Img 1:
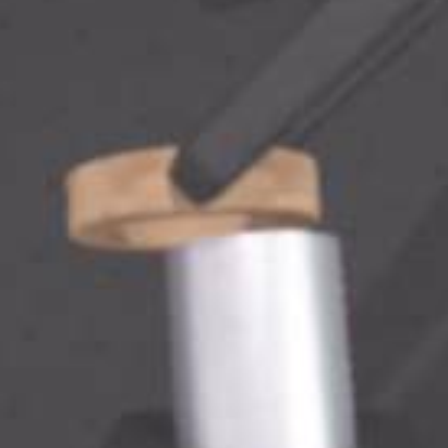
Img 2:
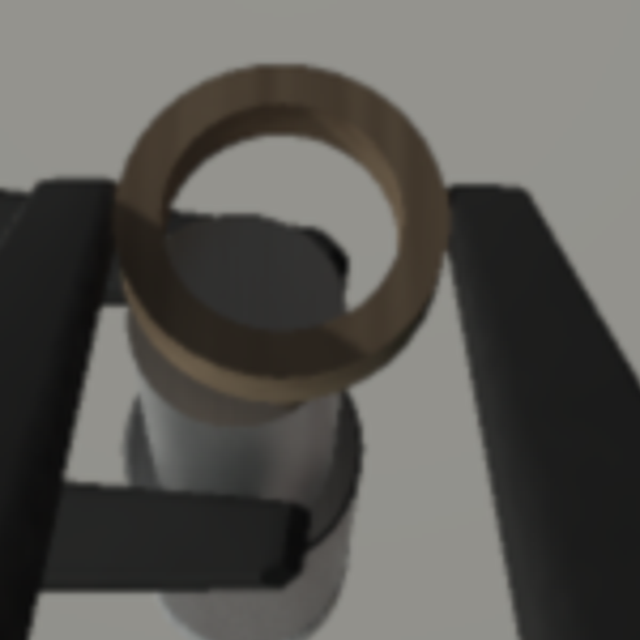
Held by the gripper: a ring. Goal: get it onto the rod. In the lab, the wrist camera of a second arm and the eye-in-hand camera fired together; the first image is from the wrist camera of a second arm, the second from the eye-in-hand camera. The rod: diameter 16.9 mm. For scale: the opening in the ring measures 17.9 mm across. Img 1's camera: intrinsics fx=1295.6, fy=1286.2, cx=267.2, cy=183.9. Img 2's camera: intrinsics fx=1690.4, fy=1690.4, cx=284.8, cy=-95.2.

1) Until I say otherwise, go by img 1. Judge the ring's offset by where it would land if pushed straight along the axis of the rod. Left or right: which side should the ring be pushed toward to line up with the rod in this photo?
right

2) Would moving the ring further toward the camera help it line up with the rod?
Yes
